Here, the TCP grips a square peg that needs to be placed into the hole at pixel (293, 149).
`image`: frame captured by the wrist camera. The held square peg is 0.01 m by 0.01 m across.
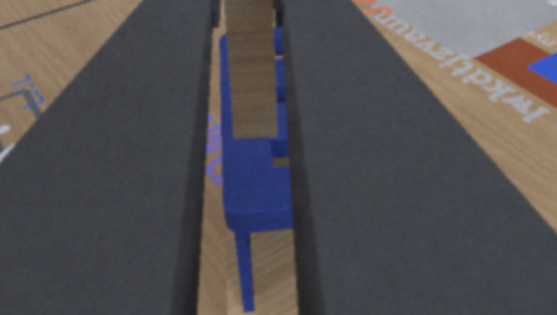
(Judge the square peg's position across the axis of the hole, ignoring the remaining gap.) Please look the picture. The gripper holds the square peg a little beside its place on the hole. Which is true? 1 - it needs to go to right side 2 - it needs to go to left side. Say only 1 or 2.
1
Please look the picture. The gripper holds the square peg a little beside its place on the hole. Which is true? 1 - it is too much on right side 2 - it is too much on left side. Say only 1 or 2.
2
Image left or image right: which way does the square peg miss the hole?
Image left
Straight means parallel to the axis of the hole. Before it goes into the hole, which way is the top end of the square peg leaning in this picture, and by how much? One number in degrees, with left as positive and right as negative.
-2°
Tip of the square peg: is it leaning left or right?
Left.
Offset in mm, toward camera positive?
18.6 mm
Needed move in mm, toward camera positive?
-18.6 mm
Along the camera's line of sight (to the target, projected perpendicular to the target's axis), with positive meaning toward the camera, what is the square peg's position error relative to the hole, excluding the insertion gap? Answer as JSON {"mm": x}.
{"mm": 18.6}
